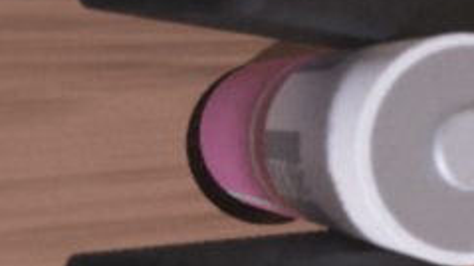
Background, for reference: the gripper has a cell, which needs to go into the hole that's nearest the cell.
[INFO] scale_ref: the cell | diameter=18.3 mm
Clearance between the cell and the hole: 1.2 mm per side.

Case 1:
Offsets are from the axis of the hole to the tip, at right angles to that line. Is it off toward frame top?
Yes
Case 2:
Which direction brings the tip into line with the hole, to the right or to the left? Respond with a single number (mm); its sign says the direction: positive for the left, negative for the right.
0
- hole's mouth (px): [270, 143]
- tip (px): [275, 134]
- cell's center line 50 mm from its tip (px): [407, 144]
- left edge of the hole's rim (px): [185, 144]
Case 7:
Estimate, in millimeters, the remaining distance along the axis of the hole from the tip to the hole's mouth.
Unclear from nearly end-on: roughly 0 to 16 mm. A look from the side would settle it.
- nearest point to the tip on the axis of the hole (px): [273, 144]
